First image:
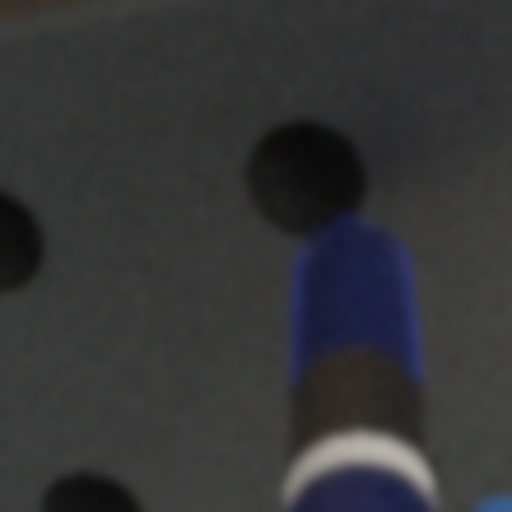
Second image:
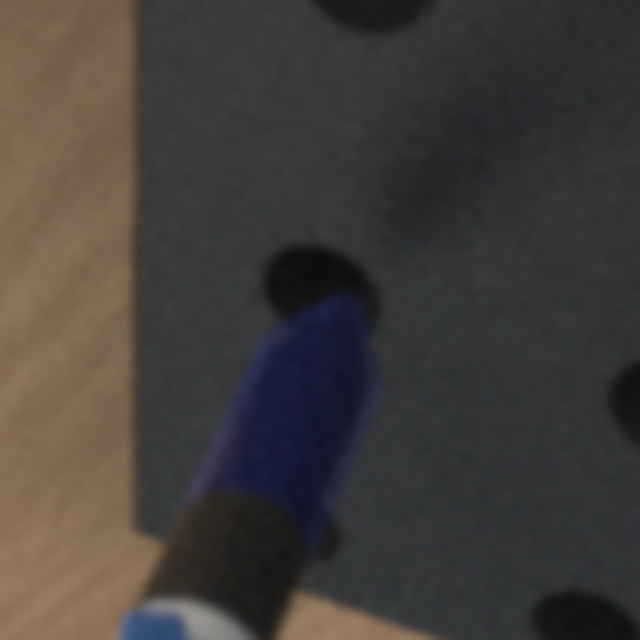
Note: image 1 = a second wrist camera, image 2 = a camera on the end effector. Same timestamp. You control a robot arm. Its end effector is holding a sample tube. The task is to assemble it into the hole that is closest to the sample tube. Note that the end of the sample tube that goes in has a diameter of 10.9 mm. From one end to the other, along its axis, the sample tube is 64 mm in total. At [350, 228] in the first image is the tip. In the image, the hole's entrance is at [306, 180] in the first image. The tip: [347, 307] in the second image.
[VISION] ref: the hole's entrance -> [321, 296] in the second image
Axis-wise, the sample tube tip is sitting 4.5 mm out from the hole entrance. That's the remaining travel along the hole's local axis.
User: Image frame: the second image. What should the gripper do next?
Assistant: Swing the sample tube's back end 3° left and 8° to the far side, pivoting on its tip. Shift the sample tube 2.5 mm left and 5.0 mm to the far side. Then guide it straight in.

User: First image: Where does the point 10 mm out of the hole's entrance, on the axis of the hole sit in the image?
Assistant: [291, 221]

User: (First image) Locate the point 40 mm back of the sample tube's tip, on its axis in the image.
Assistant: [358, 464]

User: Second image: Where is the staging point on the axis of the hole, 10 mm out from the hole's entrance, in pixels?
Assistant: [281, 368]

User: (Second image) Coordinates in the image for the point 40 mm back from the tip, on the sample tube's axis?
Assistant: [210, 615]

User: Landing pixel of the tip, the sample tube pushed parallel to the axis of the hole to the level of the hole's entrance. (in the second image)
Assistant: [365, 274]

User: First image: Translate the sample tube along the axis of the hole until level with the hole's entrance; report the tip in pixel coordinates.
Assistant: [356, 209]

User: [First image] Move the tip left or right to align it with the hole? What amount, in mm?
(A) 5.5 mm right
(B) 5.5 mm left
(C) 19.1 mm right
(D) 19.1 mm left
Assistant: B

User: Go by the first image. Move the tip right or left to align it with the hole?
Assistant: Left
